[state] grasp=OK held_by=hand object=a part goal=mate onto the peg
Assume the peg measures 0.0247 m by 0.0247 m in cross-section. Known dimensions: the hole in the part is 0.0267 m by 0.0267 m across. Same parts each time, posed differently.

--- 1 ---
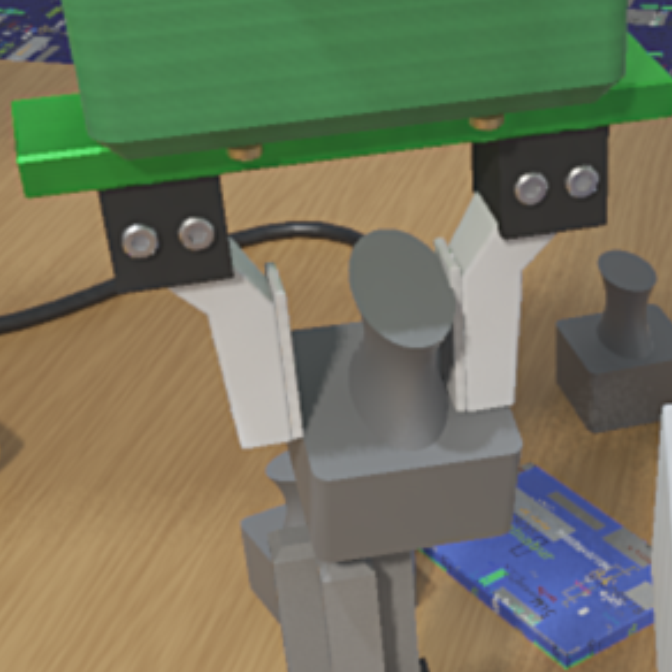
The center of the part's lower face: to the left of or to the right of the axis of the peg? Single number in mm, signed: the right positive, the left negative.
11.2

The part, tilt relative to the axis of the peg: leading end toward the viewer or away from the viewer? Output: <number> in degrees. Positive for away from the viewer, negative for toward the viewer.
14.4

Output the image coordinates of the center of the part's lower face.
(395, 475)

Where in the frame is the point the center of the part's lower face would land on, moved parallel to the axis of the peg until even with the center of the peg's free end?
(398, 519)

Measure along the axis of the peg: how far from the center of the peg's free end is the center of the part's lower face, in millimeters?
9.6 mm

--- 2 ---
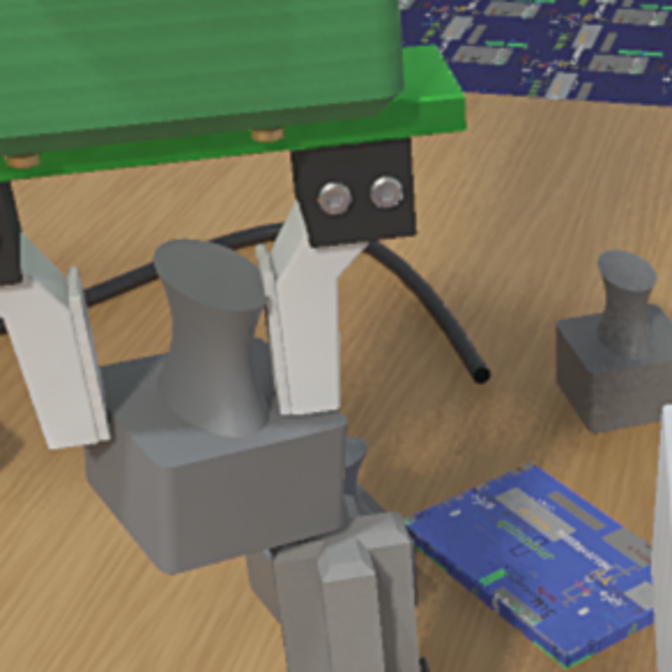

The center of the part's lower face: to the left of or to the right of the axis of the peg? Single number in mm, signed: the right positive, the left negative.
-21.1

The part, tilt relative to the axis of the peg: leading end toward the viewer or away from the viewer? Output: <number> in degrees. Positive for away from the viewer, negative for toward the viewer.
-0.9

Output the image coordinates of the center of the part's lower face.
(213, 501)

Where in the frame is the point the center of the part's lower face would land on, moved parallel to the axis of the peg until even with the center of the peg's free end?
(218, 526)

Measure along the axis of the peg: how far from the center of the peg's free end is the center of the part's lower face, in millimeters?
5.5 mm

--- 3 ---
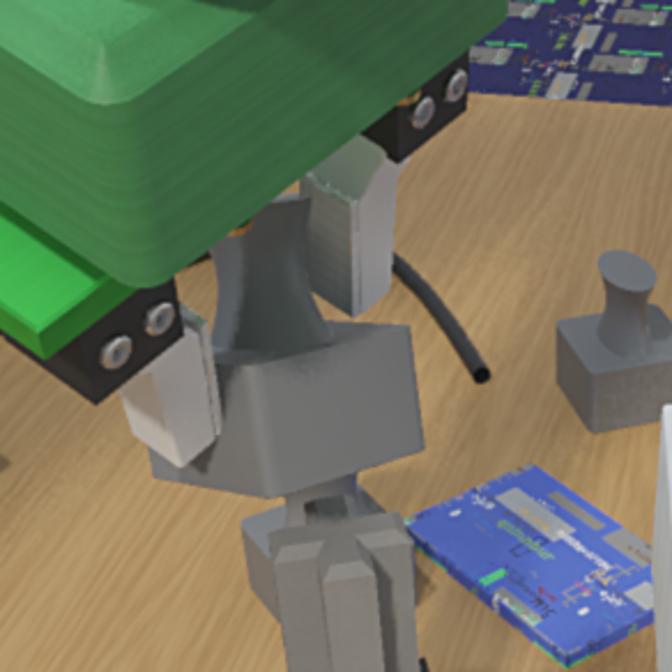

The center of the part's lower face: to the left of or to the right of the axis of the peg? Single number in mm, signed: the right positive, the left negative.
-6.9

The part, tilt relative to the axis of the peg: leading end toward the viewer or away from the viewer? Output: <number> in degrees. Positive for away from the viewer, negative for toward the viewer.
-20.6

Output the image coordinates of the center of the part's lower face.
(289, 463)

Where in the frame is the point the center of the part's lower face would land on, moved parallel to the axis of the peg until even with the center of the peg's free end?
(299, 539)

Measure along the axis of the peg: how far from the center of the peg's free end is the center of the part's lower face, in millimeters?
16.4 mm

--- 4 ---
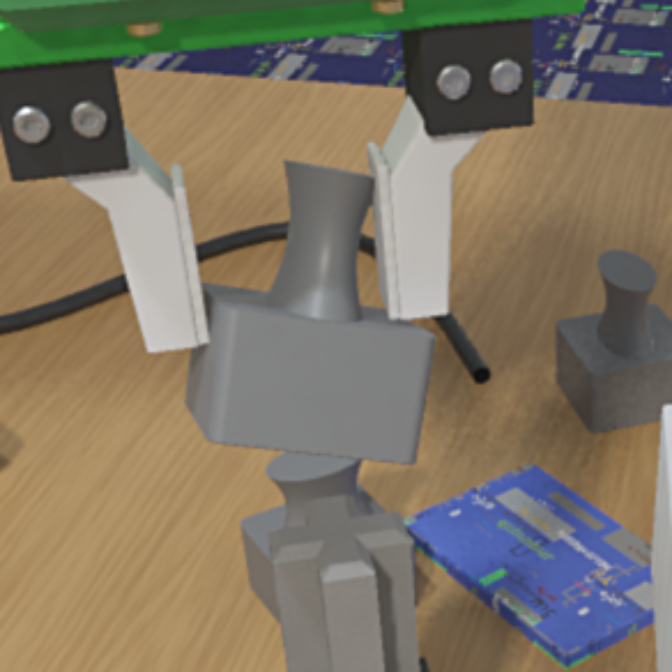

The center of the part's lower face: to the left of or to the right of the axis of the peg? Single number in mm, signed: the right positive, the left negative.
-5.1

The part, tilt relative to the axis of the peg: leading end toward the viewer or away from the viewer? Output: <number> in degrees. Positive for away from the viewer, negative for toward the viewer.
-21.9

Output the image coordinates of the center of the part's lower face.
(296, 433)

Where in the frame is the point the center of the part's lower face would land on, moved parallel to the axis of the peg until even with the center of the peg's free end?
(309, 532)

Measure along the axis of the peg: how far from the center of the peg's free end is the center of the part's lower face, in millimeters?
21.1 mm

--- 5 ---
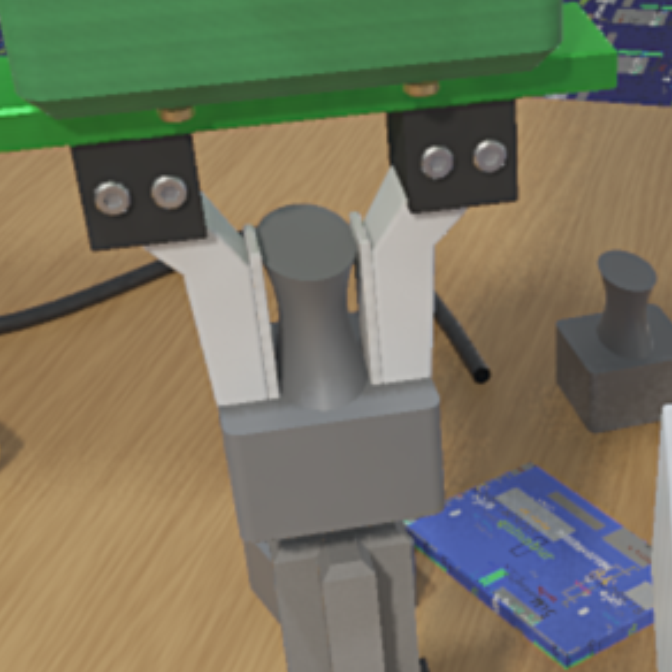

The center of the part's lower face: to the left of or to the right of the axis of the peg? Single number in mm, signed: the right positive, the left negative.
0.0

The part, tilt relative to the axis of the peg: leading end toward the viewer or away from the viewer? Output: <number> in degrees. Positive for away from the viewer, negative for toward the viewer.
0.0

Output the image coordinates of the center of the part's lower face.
(331, 473)

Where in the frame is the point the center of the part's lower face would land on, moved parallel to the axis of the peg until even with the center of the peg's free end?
(337, 529)

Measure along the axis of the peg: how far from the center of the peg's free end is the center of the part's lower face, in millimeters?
12.2 mm

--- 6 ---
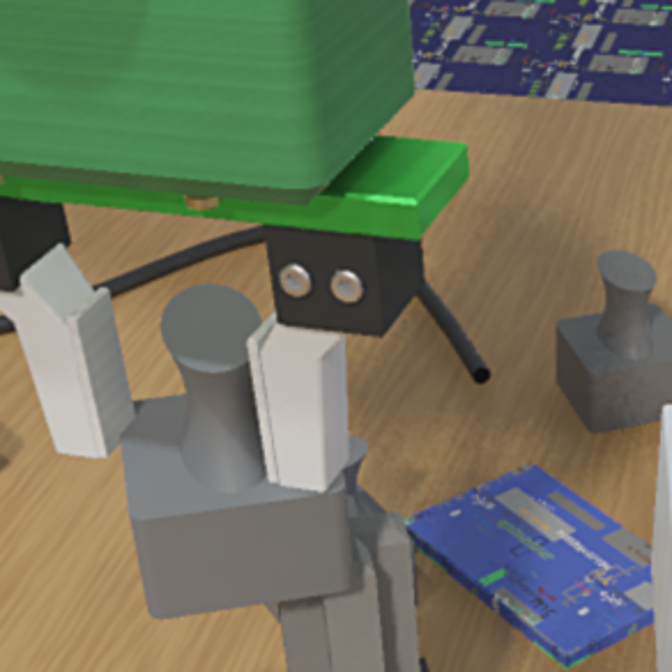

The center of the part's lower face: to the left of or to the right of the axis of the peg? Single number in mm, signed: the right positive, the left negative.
-17.1

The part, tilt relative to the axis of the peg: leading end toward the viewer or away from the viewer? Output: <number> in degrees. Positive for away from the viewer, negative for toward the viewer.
1.9

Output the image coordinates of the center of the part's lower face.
(241, 544)

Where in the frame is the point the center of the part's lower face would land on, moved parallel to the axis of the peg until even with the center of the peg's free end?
(242, 548)

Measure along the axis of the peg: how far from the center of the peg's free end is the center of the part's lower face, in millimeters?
1.0 mm

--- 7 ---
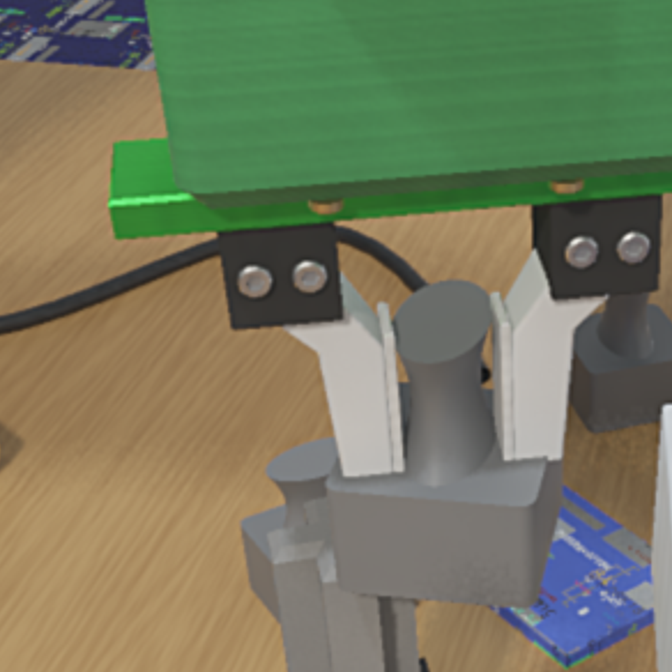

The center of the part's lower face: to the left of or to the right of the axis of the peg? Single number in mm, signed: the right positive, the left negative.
20.6

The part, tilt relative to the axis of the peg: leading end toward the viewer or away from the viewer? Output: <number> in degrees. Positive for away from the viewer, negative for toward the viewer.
-0.1

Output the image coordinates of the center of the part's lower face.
(454, 541)

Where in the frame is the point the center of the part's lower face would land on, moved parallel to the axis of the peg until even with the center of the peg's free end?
(454, 541)

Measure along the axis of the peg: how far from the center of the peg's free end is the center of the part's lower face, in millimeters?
0.2 mm

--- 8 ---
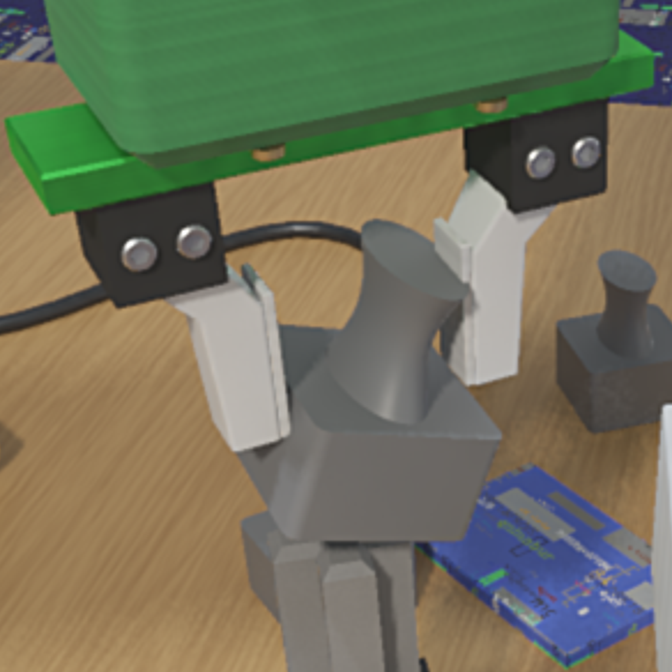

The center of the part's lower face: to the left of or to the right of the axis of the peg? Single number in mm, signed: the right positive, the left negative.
1.9

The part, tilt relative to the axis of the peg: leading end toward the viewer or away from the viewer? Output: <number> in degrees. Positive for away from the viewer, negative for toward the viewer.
-2.3

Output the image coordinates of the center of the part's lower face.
(343, 484)

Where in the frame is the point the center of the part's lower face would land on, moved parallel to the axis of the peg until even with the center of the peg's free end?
(347, 527)

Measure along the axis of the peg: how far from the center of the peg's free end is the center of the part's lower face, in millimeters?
9.4 mm
